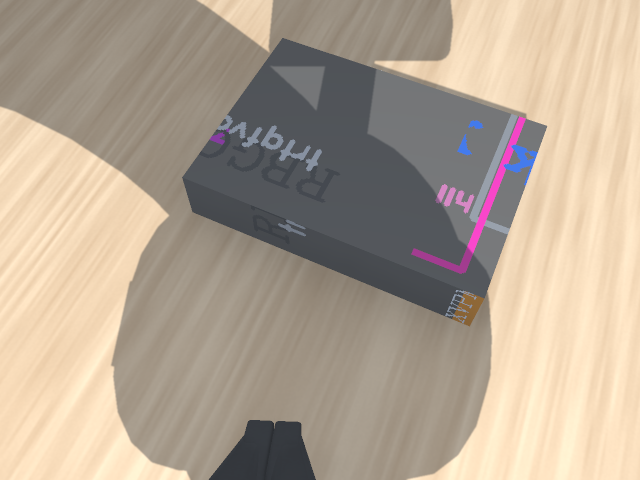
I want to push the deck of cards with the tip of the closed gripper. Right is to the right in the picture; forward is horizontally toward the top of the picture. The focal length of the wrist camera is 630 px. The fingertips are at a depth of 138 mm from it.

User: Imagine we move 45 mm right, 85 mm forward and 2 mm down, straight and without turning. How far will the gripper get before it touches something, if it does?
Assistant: About 46 mm
